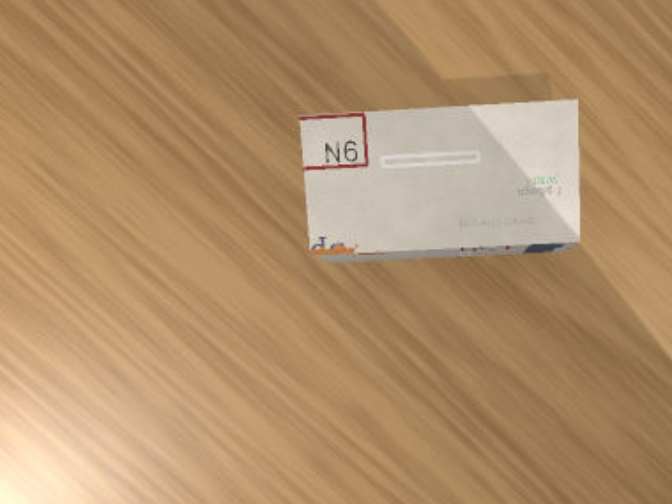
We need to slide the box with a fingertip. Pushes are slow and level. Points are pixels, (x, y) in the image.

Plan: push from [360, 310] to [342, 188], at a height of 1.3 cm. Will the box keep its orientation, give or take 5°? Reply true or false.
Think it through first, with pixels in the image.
In the image, it goes mostly up.
The center of mass is at [443, 189]. Projected to the push's height, it's at [445, 193].
The push's line passes left of the center of mass.
Pushing up, left of the center of mass, turns it clockwise.
Answer: false
